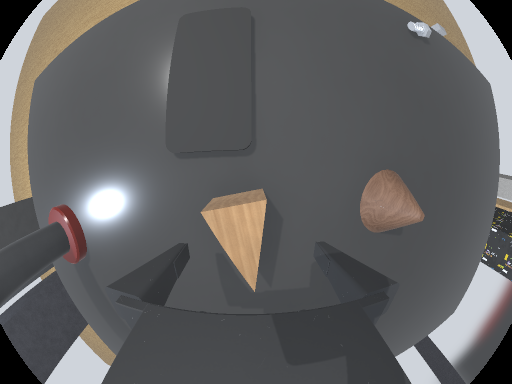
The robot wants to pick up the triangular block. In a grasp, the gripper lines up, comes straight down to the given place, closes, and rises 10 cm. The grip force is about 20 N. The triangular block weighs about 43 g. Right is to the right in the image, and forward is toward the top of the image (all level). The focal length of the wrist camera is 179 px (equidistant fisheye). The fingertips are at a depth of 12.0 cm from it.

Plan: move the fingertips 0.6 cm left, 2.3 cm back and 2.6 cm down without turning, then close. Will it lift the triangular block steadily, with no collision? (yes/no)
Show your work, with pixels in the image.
Open fingertips: [194, 258] and [295, 258]
Their height above the table: 1.9 cm
Way in: clear.
The fingers overlap it by 2.3 cm from their tips.
Width at the pads: 1.3 cm
Once gripped, the pads press on it about 15° from head-on.
Weight: about 43 g
Center of mass: [242, 228], 3.2 cm horizontally from the middle of where it's gripped
The pads can hold that.
Answer: yes
